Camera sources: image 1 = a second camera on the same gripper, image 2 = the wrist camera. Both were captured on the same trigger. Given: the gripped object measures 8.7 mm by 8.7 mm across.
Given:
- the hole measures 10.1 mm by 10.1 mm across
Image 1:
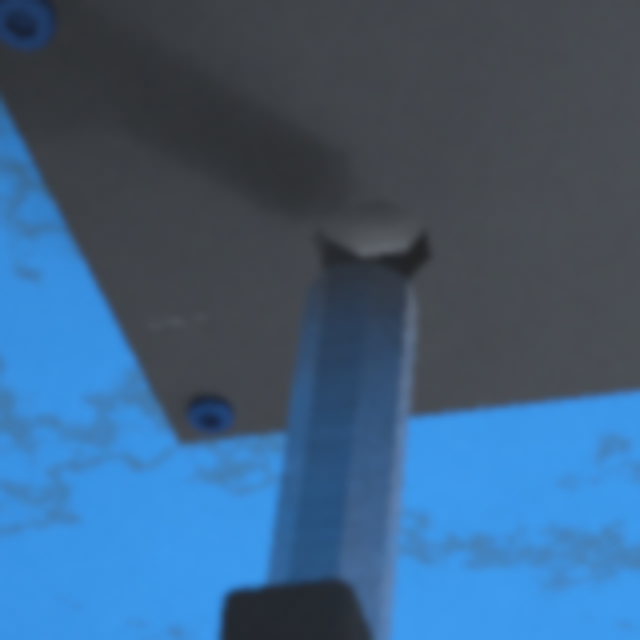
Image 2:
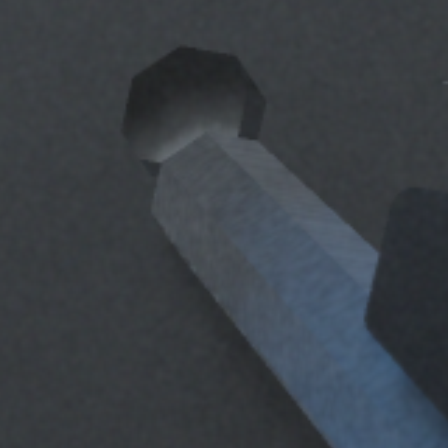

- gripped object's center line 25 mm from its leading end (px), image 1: [334, 547]
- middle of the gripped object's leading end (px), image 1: [362, 301]
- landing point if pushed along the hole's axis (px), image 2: [183, 156]

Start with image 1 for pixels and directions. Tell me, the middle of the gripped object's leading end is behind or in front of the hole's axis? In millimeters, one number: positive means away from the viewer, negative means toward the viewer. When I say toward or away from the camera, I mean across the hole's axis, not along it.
-3.1

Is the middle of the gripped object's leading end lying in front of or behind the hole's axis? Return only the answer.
in front
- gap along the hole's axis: 9.7 mm
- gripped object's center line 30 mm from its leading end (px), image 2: [387, 381]
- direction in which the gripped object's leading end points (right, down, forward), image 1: [0.10, -0.86, 0.51]
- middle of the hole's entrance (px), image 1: [372, 246]
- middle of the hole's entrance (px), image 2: [193, 116]
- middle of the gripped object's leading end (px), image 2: [217, 196]
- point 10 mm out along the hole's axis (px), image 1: [368, 330]
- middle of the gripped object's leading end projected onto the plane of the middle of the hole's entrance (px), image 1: [366, 220]
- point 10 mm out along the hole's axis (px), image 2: [230, 155]

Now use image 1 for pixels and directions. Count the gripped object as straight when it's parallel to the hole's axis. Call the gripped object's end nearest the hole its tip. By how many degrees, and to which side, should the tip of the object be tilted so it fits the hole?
2.5° to the left

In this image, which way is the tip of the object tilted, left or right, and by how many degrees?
Right, 2.5 degrees
